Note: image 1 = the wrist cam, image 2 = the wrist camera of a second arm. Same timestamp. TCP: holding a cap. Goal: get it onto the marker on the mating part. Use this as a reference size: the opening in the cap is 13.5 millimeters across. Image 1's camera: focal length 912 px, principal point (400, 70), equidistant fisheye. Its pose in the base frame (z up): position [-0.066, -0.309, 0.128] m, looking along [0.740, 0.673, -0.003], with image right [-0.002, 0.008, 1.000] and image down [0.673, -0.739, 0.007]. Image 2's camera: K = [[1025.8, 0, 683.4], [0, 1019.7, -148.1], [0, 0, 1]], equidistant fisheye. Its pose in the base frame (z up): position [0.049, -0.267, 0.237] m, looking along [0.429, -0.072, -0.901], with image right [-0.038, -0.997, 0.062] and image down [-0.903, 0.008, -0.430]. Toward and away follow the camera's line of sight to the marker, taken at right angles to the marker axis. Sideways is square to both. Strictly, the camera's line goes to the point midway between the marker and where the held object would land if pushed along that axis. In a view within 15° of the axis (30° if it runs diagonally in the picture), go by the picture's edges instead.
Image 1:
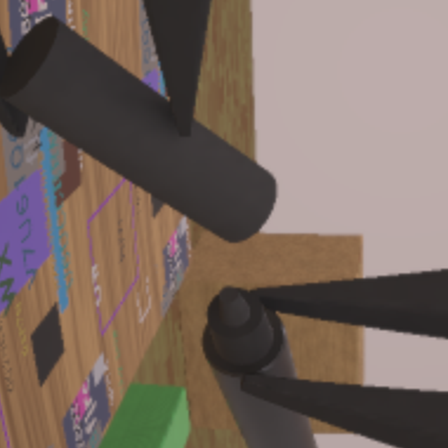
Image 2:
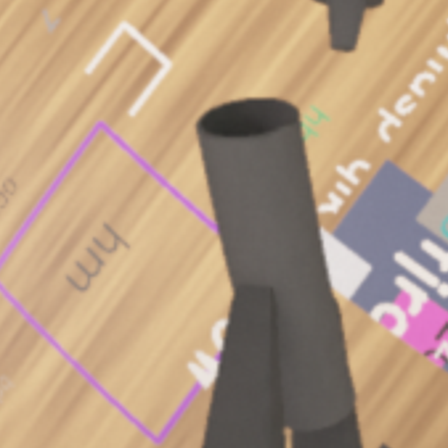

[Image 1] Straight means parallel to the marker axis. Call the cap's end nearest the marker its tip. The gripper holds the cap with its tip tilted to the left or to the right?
The tip is tilted to the right.
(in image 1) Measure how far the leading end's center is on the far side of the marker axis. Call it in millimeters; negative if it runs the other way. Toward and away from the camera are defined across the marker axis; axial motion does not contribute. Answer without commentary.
10.4
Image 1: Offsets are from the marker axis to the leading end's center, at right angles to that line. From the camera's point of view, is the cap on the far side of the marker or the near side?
The far side
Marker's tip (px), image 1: (228, 294)
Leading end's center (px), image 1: (247, 206)
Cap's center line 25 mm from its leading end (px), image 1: (148, 140)
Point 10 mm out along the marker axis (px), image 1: (219, 268)
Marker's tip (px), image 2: (343, 49)
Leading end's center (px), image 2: (247, 117)
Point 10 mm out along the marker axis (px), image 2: (339, 116)
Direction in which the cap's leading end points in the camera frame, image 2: [-0.03, -0.98, -0.17]
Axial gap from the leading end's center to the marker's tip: 11.3 mm
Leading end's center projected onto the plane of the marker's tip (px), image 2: (253, 39)
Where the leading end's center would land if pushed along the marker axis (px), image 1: (255, 238)
